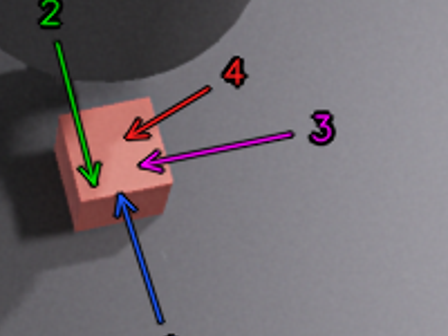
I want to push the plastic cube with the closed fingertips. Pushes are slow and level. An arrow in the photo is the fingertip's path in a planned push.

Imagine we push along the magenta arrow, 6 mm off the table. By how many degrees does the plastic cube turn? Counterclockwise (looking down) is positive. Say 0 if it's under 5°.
0
